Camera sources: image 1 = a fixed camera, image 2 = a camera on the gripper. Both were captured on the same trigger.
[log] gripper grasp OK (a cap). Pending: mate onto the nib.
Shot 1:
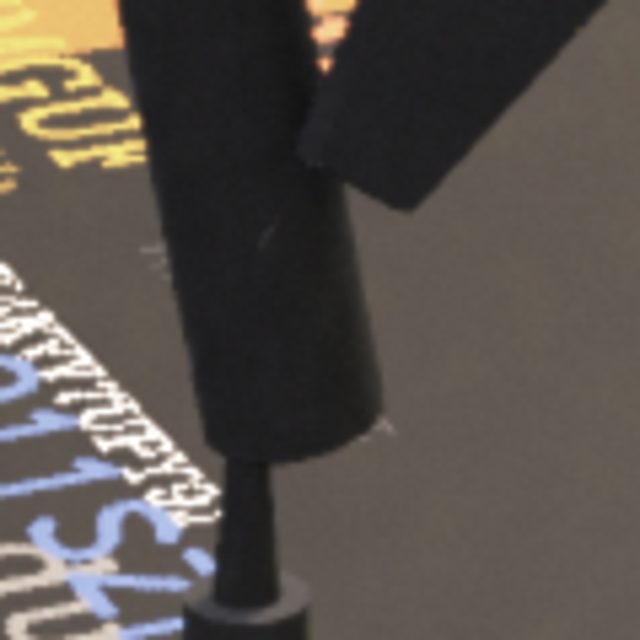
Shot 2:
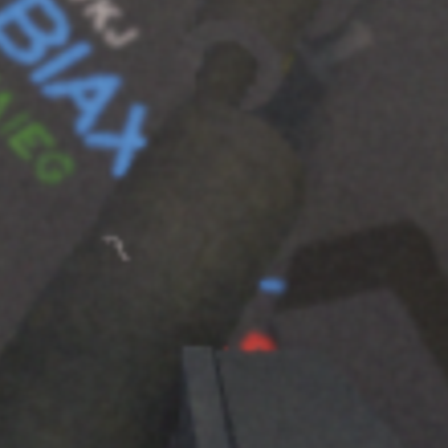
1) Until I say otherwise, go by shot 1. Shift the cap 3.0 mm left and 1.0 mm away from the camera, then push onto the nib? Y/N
No. Swing the cap's rear end 11° right and 3° away from the camera, pivoting on its leading end. Then make that move, and slide it straight on.
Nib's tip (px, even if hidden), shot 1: [247, 444]
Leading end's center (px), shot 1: [295, 420]
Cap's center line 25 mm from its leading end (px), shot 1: [223, 60]
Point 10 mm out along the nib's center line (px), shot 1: [248, 296]
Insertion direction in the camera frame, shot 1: [-0.03, 0.96, 0.27]
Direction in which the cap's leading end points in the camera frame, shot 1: [0.15, 0.93, 0.33]
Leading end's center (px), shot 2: [231, 166]
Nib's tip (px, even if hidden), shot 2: [194, 142]
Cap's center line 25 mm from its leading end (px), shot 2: [68, 420]
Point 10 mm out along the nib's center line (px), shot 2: [156, 226]
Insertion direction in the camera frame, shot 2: [0.36, -0.43, 0.83]
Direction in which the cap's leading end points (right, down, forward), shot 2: [0.50, -0.50, 0.71]
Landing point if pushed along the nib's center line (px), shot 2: [238, 149]
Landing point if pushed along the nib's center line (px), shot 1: [295, 450]
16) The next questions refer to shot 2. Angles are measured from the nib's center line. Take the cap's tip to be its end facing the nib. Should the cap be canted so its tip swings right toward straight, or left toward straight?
Left
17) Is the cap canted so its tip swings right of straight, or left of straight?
Right
